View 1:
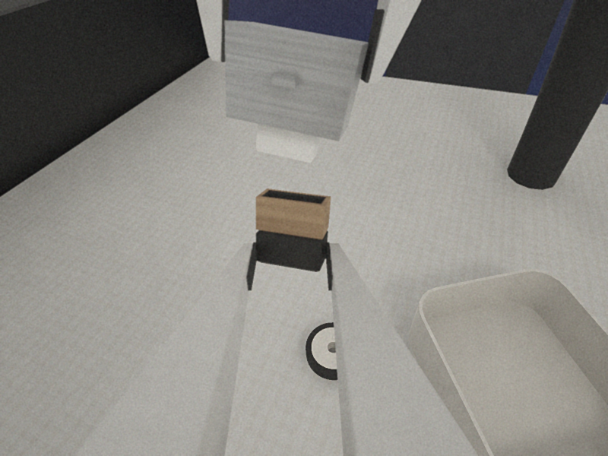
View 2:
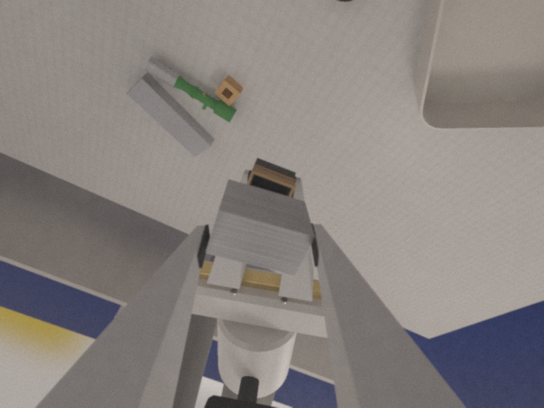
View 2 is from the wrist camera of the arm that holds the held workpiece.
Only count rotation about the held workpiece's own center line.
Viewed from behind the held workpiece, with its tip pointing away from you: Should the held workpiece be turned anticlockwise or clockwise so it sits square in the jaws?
Anticlockwise
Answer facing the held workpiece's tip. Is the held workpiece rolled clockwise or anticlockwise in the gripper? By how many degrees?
19° anticlockwise
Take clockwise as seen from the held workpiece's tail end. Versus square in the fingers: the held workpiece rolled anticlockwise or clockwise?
Clockwise
